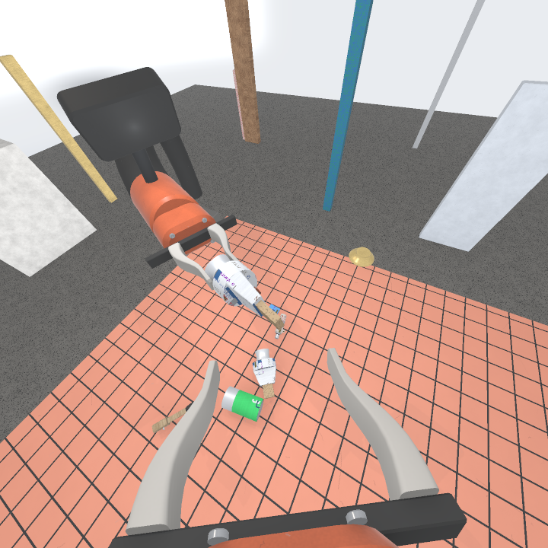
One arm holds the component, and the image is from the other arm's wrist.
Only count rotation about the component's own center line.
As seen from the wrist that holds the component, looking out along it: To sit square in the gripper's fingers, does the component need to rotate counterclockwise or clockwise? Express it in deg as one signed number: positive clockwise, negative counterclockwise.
-11

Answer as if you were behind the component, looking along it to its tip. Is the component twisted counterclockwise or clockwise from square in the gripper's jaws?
Clockwise

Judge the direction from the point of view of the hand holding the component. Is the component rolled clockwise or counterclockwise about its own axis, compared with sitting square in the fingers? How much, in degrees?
11 deg clockwise
